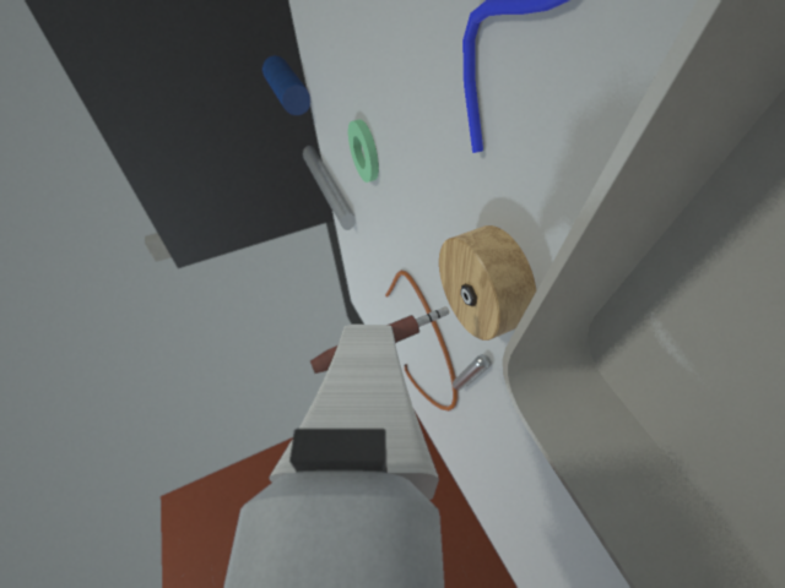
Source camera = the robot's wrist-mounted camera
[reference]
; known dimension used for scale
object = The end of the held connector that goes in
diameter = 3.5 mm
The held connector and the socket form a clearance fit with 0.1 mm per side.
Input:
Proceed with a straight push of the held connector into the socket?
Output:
Not yet. Move the held connector 2 mm toward the top of the picture and 1 mm further from the camera. Then push it straight in.

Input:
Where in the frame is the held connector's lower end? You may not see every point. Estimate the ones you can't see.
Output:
x=447, y=310

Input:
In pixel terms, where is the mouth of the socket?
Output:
x=465, y=296

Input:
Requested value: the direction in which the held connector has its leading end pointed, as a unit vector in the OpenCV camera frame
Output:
[0.90, -0.36, 0.24]

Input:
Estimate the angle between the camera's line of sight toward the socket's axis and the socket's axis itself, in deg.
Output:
65

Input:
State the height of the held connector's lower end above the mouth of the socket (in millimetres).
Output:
10

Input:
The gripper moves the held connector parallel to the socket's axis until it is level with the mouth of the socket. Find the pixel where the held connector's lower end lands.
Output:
x=469, y=301

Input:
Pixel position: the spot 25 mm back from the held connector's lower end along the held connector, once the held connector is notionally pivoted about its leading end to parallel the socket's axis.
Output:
x=388, y=334
